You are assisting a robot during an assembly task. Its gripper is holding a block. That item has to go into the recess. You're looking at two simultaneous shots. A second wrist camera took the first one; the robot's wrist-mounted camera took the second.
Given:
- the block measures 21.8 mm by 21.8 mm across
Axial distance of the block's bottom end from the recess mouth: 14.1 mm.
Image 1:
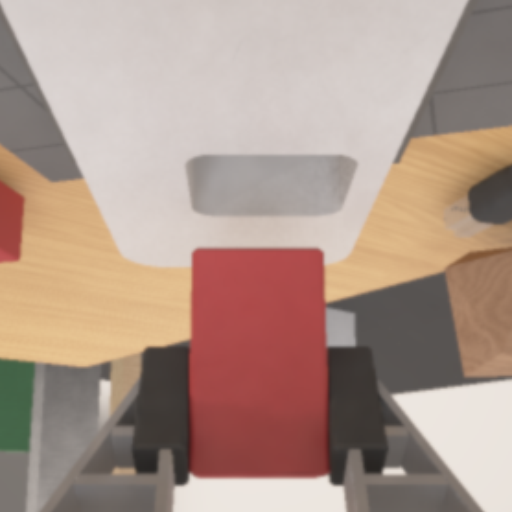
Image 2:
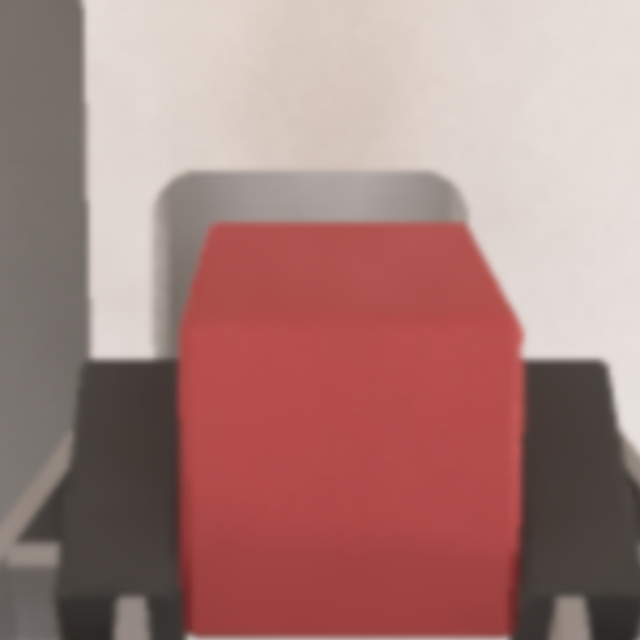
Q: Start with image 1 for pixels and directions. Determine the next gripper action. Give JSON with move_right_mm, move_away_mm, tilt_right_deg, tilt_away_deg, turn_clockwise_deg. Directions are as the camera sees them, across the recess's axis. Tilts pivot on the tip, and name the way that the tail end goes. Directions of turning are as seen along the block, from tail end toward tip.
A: {"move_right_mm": 2.4, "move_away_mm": -1.3, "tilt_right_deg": 0, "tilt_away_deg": 0, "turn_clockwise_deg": 0}
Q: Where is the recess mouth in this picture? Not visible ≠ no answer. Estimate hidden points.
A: (269, 188)
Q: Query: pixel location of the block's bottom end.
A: (256, 265)
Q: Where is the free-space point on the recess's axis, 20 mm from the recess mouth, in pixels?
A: (270, 296)
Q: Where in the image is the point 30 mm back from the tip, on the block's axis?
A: (257, 437)
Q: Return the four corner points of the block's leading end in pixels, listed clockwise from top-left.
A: (195, 248), (320, 248), (309, 281), (201, 281)
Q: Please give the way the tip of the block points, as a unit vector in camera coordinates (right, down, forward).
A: [0.00, -0.97, 0.24]
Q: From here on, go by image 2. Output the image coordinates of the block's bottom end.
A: (338, 348)
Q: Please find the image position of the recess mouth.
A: (310, 326)
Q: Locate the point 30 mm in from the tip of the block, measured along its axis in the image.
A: (348, 453)
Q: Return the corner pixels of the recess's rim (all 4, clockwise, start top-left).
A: (149, 169), (470, 169), (465, 477), (154, 477)
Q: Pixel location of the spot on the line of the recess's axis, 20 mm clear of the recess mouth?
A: (311, 381)
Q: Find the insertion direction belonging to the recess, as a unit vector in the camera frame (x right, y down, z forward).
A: [0.00, -0.19, 0.98]
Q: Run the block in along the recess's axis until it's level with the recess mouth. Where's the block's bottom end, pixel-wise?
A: (335, 311)
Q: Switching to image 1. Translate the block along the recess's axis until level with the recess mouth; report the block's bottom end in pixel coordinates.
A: (256, 191)
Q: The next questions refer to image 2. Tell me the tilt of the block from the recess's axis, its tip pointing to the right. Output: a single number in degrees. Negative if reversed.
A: 0
